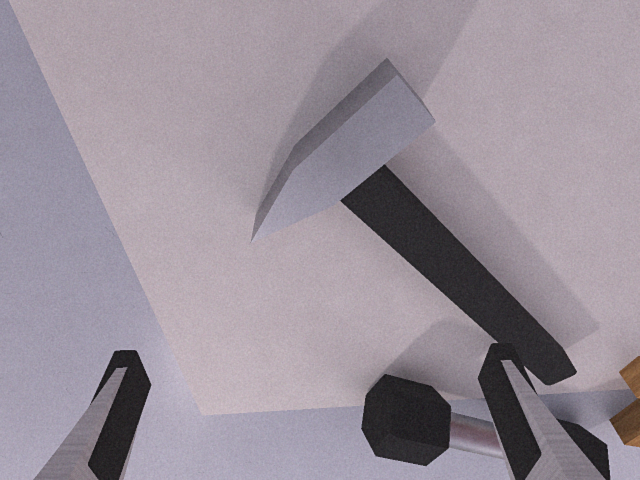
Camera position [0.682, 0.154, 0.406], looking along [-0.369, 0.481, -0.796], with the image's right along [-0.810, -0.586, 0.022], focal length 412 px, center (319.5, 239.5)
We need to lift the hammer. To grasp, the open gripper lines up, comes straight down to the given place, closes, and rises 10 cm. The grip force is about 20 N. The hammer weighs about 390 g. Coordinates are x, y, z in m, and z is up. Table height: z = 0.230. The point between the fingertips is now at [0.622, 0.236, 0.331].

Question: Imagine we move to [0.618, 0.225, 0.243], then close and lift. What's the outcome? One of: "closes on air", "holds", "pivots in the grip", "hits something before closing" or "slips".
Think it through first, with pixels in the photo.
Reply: Open fingertips: [224, 191] and [442, 188]
Their height above the table: 0.013 m
Way in: clear.
The fingers overlap it by 0.011 m from their tips.
They meet a corner or a slope.
That's too steep for friction to hold.
Answer: slips

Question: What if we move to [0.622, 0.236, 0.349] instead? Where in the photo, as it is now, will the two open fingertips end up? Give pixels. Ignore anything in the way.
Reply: [124, 425] and [505, 417]
